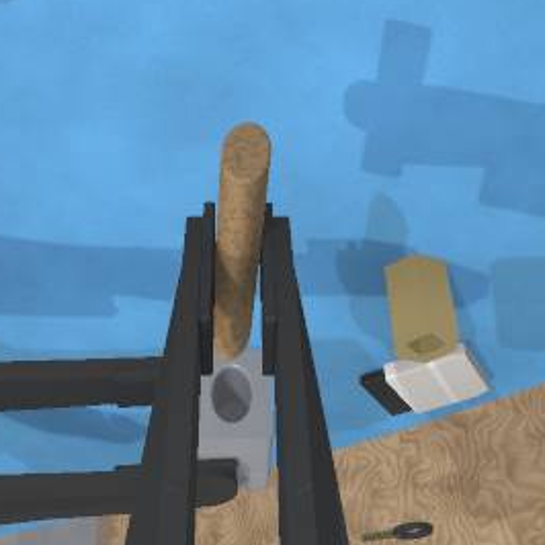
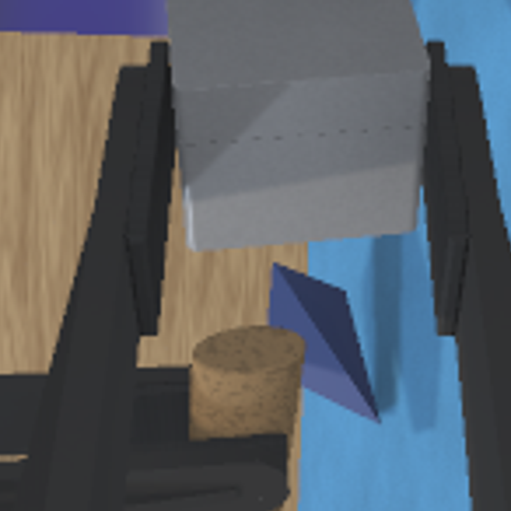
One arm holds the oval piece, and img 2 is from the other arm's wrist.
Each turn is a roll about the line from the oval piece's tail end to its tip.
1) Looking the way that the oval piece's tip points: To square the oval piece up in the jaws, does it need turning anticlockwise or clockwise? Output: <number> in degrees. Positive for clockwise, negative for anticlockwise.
-7
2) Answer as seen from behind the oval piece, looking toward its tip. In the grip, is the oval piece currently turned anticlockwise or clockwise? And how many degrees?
7° clockwise
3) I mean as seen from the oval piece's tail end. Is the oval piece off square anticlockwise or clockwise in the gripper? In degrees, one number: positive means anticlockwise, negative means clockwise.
-7
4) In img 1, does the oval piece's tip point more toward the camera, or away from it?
Away
